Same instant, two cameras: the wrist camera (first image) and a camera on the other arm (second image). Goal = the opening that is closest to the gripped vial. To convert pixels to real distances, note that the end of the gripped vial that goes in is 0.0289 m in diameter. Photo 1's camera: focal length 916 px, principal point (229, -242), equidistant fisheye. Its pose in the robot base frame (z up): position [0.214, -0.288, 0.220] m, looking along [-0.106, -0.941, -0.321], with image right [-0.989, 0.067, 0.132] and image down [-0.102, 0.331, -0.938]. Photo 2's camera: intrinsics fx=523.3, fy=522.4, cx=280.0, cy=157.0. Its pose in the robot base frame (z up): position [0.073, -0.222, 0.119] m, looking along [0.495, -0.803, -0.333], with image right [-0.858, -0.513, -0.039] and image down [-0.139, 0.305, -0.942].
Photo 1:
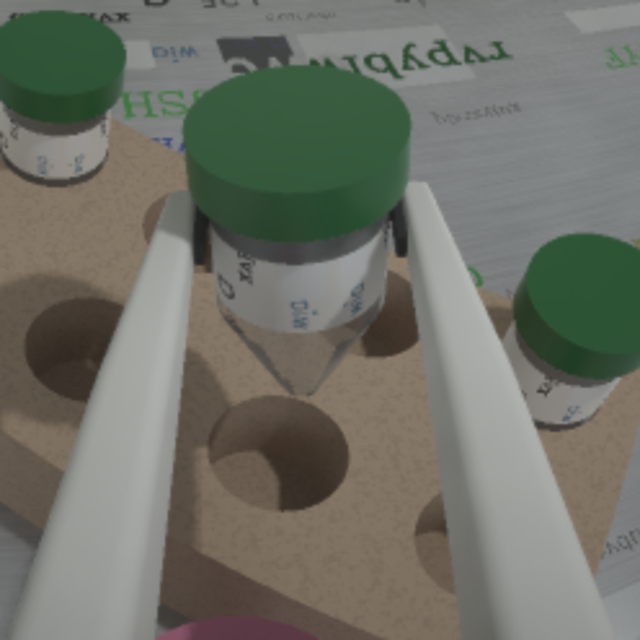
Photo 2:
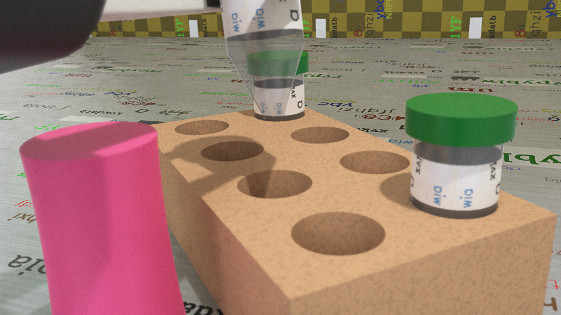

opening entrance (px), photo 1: (279, 451)
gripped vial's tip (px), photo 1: (302, 383)
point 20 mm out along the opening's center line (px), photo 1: (296, 405)
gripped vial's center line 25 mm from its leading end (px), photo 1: (300, 294)
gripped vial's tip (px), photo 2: (274, 117)
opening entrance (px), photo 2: (274, 183)
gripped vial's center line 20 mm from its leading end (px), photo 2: (267, 63)
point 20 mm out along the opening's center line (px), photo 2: (272, 134)
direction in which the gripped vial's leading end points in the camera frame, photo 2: [0.12, 0.99, 0.12]
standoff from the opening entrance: 26.1 mm
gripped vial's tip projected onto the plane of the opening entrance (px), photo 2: (276, 181)
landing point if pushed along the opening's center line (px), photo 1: (278, 445)
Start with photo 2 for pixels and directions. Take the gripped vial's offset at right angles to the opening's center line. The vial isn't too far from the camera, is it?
Yes, it is.
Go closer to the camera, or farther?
Closer.
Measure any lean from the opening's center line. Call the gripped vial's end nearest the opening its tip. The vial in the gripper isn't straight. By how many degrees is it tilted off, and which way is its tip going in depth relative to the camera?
12.3°, tip toward the camera
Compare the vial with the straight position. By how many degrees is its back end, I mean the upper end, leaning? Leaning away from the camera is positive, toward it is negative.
+12.3°
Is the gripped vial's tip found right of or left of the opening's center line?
right
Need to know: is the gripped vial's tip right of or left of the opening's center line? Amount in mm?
right, 0.9 mm
